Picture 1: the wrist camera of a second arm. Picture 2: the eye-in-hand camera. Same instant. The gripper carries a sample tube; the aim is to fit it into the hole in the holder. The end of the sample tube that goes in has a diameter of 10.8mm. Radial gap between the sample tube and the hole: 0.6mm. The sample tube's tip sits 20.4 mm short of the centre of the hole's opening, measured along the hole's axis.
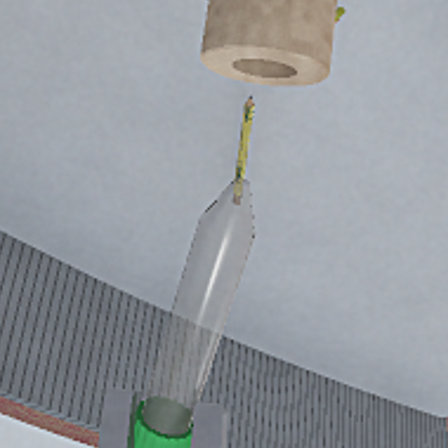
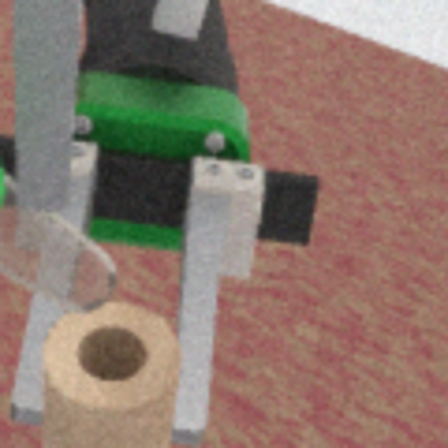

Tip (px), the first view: (242, 181)
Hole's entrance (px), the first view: (264, 68)
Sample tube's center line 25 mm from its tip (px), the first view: (206, 291)
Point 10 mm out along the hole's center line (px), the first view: (258, 122)
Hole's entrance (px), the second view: (112, 353)
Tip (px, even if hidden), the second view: (101, 290)
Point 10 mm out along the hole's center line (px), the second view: (114, 316)
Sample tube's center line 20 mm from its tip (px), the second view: (60, 263)
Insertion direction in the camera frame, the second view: [-0.04, 0.69, 0.72]
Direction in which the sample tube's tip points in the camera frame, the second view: [0.28, 0.25, 0.93]
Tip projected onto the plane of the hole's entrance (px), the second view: (96, 369)
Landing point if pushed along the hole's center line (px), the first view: (255, 73)
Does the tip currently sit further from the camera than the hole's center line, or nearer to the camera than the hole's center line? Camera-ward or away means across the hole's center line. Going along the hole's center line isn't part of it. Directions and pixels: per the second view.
Nearer
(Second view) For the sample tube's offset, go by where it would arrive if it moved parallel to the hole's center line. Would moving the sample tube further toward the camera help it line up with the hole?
No
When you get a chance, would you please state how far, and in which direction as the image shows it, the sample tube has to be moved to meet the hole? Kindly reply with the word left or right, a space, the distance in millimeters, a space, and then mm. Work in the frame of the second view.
right 2 mm
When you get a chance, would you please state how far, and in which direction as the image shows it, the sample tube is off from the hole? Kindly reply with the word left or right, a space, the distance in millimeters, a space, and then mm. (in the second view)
left 2 mm
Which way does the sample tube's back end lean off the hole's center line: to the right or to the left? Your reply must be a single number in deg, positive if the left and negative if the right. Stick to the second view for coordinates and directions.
17
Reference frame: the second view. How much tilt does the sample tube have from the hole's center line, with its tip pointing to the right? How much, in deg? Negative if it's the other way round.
17
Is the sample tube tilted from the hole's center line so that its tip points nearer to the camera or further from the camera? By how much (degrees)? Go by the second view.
30° further
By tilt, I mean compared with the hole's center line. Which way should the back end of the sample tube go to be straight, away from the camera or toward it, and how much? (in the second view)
Away from the camera, 30 degrees.
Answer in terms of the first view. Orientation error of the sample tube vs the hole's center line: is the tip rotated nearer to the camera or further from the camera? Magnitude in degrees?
33° nearer
